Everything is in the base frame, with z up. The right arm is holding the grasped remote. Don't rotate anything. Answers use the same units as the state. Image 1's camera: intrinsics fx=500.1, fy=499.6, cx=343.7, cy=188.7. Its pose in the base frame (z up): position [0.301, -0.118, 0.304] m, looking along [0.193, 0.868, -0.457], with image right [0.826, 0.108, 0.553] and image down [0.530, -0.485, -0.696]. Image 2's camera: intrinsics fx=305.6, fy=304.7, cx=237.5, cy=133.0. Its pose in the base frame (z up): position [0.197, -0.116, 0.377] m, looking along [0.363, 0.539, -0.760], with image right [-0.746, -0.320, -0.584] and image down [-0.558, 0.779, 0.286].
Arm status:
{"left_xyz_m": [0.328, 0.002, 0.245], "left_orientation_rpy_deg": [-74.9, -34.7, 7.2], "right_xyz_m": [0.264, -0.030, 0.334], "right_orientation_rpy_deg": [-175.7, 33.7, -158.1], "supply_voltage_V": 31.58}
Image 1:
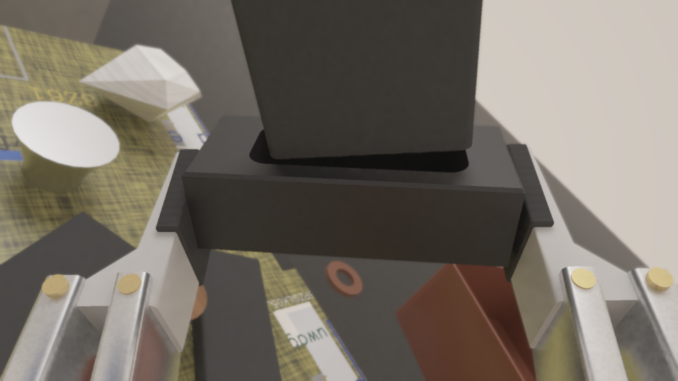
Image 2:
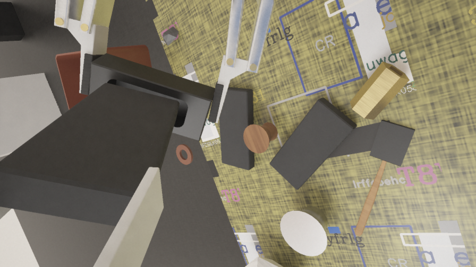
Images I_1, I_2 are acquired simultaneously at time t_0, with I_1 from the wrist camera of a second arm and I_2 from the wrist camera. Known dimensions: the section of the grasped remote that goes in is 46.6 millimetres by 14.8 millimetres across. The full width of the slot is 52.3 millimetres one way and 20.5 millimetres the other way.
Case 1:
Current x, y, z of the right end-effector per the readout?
[0.264, -0.030, 0.334]
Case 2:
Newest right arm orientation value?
[-175.7, 33.7, -158.1]
